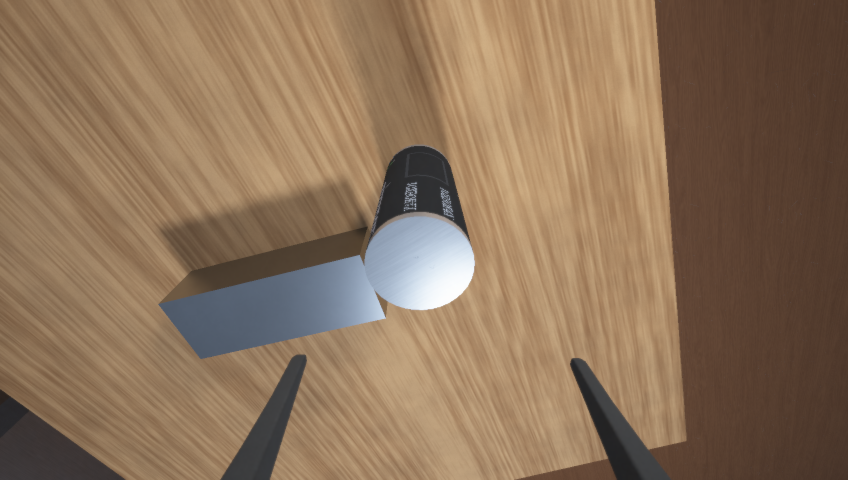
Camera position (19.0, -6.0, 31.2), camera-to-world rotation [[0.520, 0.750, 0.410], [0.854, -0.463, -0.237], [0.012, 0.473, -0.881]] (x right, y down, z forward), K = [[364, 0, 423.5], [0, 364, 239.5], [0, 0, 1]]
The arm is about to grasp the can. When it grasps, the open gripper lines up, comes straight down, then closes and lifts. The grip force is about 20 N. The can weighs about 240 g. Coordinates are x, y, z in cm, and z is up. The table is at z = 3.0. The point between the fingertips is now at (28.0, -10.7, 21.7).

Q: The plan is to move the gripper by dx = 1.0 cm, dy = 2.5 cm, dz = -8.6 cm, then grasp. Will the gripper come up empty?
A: Yes

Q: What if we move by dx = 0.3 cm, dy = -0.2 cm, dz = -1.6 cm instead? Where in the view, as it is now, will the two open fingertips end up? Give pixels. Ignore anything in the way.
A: (317, 335) and (554, 339)

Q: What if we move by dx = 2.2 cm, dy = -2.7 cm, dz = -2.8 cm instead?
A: (310, 363) and (512, 365)

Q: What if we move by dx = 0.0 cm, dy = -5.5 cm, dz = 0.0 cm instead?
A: (198, 411) and (440, 414)

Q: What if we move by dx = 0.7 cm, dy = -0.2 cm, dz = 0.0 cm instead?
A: (315, 371) and (572, 374)

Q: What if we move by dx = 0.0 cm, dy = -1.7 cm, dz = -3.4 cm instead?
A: (297, 315) and (508, 318)

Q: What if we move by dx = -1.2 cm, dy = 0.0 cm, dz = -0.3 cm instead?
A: (286, 331) and (556, 335)

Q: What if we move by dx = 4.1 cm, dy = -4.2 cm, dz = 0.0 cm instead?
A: (291, 453) and (511, 455)
